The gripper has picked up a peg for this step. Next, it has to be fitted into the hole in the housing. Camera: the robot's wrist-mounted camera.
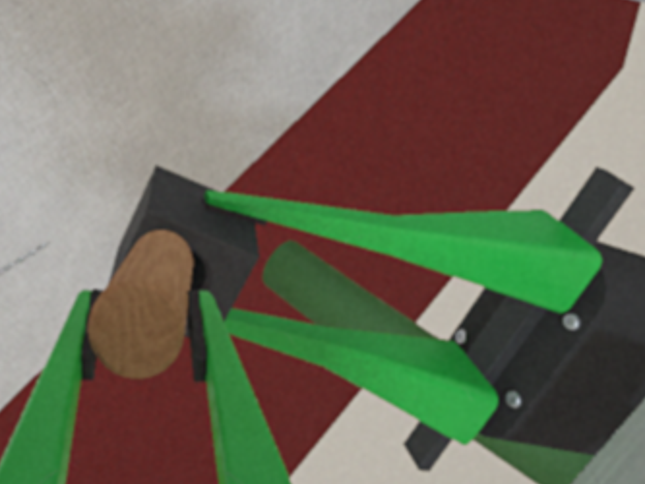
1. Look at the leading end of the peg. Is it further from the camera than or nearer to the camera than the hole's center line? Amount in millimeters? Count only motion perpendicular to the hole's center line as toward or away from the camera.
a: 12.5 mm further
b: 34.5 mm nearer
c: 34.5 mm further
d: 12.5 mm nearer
d
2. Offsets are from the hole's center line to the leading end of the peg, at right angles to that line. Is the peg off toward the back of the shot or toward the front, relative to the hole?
Toward the front
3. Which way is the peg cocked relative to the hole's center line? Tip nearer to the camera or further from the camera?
further
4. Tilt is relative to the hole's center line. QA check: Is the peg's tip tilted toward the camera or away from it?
The tip is tilted 21° away from the camera.
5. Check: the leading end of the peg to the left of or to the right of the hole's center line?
left
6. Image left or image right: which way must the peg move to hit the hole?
Image right
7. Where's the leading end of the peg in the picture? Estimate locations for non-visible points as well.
x=161, y=261
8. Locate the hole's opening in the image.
x=177, y=276
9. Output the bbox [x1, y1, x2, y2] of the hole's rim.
[149, 250, 206, 301]
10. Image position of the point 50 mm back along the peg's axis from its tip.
x=141, y=314
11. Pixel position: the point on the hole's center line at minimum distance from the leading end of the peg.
x=174, y=307
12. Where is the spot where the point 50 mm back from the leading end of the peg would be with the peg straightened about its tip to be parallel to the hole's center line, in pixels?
x=140, y=419
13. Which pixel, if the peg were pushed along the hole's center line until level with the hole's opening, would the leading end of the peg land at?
x=165, y=232
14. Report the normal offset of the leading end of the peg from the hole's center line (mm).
13.3 mm
